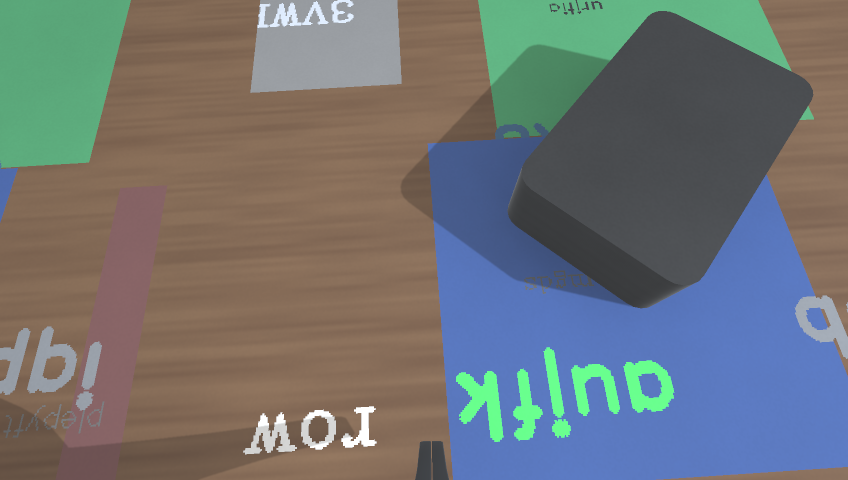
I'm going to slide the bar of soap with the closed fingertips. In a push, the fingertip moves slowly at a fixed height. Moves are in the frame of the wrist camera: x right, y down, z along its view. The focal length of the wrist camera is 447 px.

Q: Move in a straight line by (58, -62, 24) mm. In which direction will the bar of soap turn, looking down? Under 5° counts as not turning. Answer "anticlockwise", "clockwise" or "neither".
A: neither

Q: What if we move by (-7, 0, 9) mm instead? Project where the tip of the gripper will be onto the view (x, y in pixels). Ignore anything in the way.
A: (401, 431)

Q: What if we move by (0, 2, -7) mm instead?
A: (432, 473)
